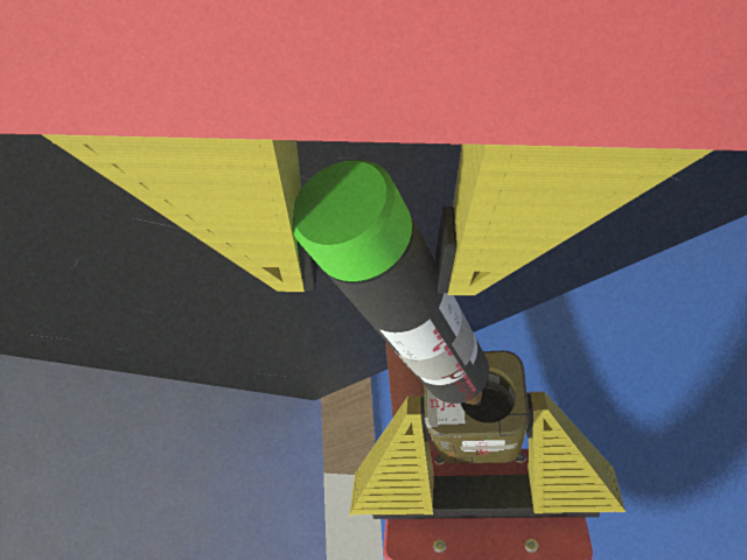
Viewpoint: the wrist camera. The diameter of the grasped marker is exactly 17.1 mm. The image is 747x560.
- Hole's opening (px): (487, 394)
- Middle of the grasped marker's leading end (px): (477, 402)
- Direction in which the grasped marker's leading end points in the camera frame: [0.33, 0.45, 0.83]
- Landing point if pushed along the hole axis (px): (478, 419)
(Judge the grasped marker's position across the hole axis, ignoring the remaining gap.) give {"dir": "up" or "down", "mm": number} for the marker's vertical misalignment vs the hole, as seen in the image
{"dir": "down", "mm": 8.2}
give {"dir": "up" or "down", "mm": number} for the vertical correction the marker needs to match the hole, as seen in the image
{"dir": "up", "mm": 8.2}
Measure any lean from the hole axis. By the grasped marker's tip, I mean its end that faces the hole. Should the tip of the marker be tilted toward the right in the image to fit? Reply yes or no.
no
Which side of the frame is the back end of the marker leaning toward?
Left
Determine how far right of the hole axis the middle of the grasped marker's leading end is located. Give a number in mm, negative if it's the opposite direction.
-3.3
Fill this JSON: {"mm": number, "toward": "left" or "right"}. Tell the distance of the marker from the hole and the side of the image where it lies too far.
{"mm": 3.3, "toward": "left"}
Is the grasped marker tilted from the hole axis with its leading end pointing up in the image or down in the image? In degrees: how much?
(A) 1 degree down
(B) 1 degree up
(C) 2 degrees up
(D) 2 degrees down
D
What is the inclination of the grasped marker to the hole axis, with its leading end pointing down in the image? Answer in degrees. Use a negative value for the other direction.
2
